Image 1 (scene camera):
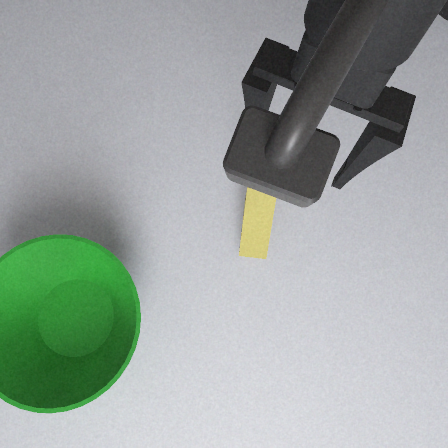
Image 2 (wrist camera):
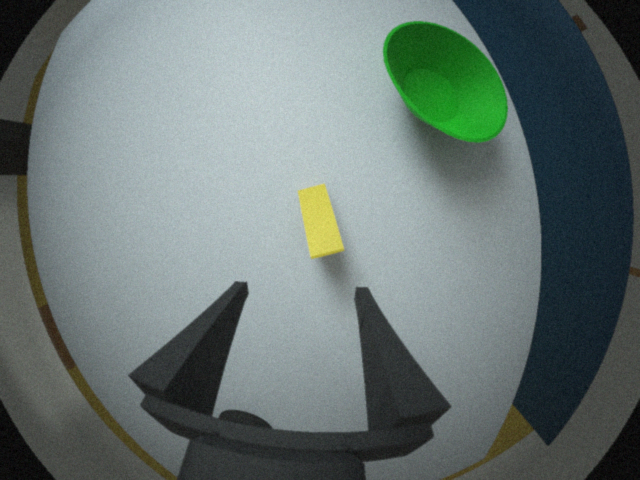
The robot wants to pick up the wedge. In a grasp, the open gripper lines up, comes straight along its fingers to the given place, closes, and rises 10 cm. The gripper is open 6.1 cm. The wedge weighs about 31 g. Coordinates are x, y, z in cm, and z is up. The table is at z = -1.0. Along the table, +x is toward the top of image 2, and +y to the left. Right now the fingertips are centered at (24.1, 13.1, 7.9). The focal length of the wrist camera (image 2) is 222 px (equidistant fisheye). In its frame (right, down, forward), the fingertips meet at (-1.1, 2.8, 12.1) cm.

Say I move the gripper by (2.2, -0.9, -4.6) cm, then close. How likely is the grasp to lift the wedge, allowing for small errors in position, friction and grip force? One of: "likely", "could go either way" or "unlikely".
unlikely

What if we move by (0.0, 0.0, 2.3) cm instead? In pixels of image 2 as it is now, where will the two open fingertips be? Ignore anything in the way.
(233, 303) and (361, 310)

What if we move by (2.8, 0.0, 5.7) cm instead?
(187, 263) and (387, 273)

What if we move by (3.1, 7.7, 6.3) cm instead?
(67, 252) and (141, 264)

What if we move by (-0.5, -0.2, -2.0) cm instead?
(260, 284) and (352, 288)

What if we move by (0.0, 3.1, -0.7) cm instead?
(207, 281) and (300, 288)

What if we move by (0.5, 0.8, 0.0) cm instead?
(235, 279) and (341, 285)

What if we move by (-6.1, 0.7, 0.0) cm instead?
(249, 367) and (338, 374)

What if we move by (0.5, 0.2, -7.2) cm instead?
(271, 253) and (341, 256)
